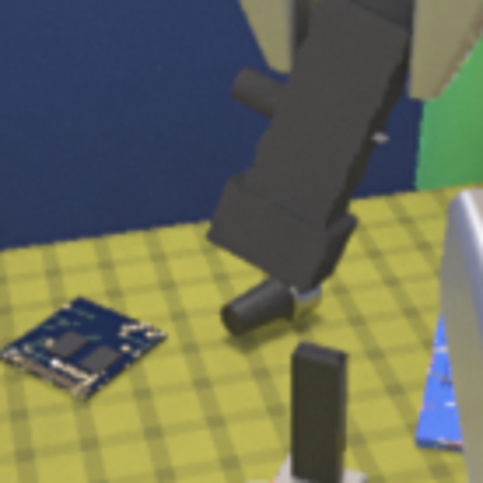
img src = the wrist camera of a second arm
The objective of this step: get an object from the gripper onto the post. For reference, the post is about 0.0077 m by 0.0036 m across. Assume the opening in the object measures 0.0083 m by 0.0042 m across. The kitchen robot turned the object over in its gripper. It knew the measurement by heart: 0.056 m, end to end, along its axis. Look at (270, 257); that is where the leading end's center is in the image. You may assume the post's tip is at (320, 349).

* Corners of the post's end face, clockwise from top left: (303, 340), (342, 350), (337, 358), (297, 348)
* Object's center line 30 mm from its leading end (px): (356, 59)
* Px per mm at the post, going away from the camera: 4.1
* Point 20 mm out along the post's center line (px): (322, 232)
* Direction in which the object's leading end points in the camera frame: [-0.37, 0.83, 0.42]
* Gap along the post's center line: 15 mm
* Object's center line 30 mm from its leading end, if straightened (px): (267, 55)
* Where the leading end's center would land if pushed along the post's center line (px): (271, 341)
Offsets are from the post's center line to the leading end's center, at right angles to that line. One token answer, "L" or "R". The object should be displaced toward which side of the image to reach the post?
R
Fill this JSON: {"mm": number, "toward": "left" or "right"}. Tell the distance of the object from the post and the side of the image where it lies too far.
{"mm": 7, "toward": "left"}
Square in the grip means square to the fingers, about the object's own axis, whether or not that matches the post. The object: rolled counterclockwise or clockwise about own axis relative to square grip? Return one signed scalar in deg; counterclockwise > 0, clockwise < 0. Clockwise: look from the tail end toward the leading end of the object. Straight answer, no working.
3
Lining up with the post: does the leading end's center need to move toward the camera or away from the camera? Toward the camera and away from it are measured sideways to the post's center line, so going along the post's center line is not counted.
Toward
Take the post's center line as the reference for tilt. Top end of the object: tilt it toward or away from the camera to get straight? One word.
toward
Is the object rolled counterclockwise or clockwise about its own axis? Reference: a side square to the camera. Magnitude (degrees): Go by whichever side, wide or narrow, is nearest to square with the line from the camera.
Clockwise, 14°
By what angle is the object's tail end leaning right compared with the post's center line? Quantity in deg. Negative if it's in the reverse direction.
22
